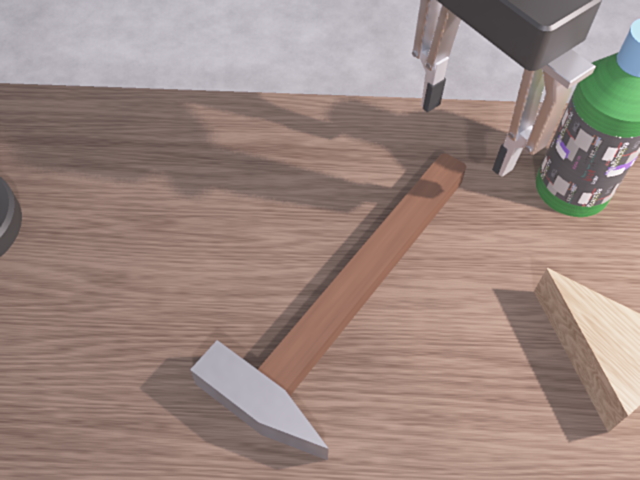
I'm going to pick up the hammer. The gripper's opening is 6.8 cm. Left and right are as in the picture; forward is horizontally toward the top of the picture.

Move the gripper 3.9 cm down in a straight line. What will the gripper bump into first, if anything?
Nothing
